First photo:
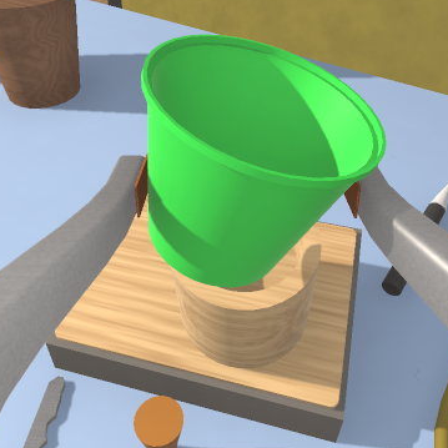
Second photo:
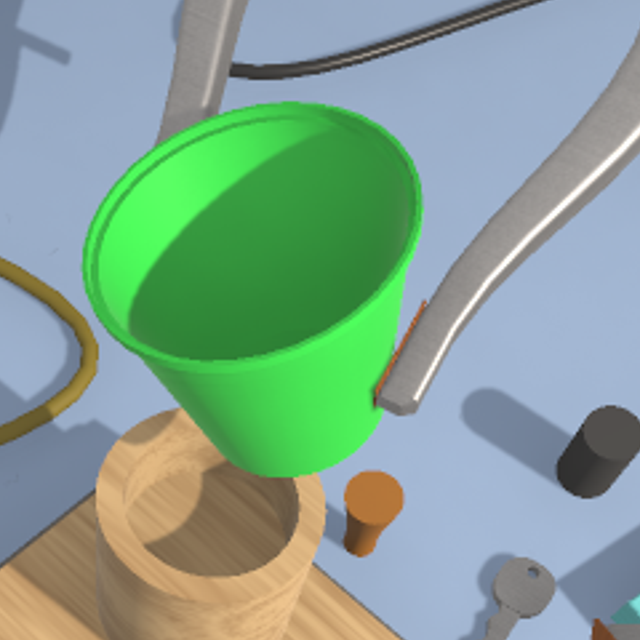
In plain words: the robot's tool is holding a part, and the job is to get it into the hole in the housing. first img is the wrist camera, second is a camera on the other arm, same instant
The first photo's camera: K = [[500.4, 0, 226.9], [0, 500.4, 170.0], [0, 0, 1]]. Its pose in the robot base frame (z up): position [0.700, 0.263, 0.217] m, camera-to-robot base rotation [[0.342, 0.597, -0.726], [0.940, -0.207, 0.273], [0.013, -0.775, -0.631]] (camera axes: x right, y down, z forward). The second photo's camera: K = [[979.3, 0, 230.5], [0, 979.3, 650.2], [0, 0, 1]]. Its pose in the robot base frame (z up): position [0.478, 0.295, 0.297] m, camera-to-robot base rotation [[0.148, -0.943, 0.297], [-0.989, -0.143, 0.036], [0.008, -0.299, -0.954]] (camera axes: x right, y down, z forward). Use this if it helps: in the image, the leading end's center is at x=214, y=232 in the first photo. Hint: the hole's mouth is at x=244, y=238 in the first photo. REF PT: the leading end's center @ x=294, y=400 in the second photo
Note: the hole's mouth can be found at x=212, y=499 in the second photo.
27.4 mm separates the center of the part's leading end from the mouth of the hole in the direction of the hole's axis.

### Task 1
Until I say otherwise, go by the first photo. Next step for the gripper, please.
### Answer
Tilt the part's tail end 18° left and 9° towards the camera, pivoting on its leading end. Move the part 9.8 mm right and 15.6 mm away from the camera. Then guide it straight in.
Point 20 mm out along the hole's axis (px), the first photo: x=243, y=205
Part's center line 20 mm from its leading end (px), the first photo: x=233, y=184
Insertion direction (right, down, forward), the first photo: [0.03, 0.67, 0.74]
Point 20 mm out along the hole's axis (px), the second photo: x=221, y=450
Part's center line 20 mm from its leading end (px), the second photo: x=277, y=339
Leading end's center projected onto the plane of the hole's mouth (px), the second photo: x=275, y=470
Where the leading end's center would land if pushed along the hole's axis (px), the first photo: x=218, y=277
